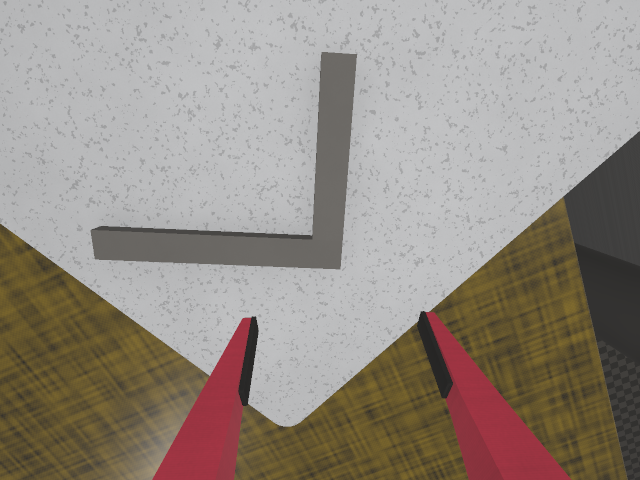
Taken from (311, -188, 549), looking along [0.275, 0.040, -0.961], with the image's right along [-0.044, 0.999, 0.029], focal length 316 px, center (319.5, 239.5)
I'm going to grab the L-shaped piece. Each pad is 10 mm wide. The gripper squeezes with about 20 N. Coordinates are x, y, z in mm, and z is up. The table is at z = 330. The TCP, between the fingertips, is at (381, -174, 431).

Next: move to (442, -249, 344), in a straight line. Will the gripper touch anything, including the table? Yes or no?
No

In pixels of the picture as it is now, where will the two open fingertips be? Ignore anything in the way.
(173, 332) and (267, 329)

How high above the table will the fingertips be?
14 mm
